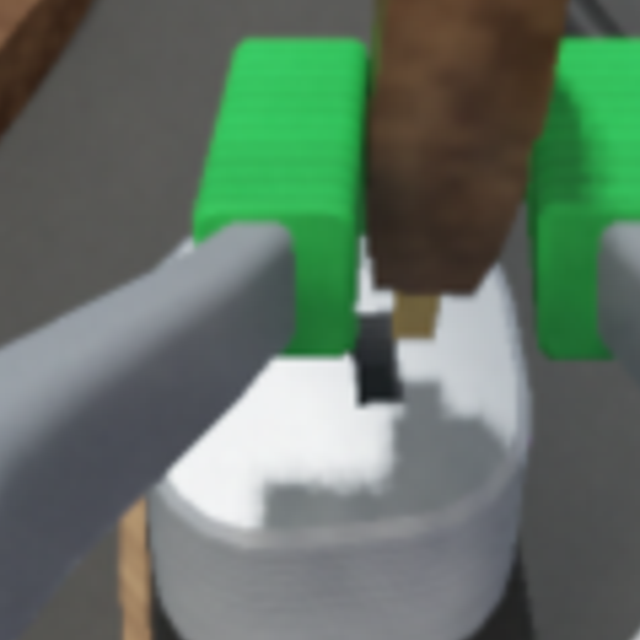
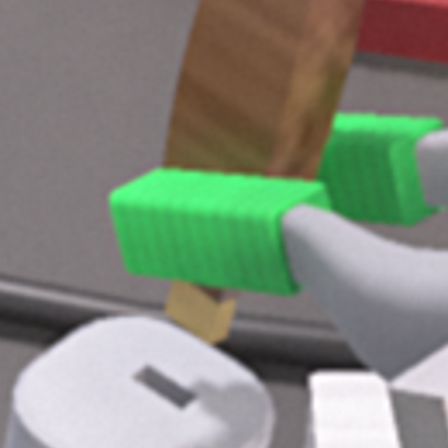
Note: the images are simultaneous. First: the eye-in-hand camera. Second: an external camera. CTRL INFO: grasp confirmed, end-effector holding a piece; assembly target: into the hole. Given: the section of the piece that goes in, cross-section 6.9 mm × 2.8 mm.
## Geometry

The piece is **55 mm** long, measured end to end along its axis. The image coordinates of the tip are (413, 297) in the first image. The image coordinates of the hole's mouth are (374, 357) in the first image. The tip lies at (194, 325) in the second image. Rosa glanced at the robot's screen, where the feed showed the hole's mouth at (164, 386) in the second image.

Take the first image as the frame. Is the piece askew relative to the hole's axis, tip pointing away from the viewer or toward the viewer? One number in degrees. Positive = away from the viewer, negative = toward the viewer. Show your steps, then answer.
If it were straight, the piece would be seen about 33° from end-on
It's seen about 33° from end-on
Its tail end leans 33 - 33 = 0°
=> 0
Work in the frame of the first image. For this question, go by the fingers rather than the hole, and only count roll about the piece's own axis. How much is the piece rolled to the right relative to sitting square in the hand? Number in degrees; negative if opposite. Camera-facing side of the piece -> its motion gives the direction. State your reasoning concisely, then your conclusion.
Across its tip, its midline runs from (392, 296) to (434, 299)
Square in the fingers, that would run from (392, 296) to (434, 298)
So it's rolled about 0°
=> 0
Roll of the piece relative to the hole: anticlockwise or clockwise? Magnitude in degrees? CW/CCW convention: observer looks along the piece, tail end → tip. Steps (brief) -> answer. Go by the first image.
Across its tip, its midline runs from (392, 296) to (434, 299)
Matched to the hole, that would run from (392, 299) to (434, 296)
So it's rolled about 8° clockwise
=> 8 degrees clockwise
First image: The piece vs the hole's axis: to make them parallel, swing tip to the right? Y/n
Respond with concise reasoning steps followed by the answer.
Tip at (413, 297)
20 mm back along its center line: (443, 112)
If it were straight, that would be at (424, 112)
The difference has a component of 19.4 px to the right
At about 16.56 px/mm, that's 19.4 / 16.56 = 1.2 mm
Its tail end leans asin(1.2 / 20) = 3° that way, so its tip points to the left
=> Yes
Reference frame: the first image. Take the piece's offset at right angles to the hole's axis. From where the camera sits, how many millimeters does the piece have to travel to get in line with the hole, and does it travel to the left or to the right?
2.4 mm, to the left
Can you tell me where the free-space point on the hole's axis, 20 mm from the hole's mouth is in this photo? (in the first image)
(381, 186)
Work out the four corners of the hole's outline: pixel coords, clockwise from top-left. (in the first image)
(345, 313), (392, 309), (405, 403), (356, 408)
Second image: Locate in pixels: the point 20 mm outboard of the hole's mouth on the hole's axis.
(195, 247)
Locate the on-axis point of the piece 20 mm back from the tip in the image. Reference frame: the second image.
(235, 177)
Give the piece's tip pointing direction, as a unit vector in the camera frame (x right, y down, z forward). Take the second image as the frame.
[-0.19, 0.80, 0.57]
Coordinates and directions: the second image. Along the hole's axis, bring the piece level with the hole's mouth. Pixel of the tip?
(182, 380)
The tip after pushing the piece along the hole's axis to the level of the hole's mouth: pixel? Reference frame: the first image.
(409, 364)
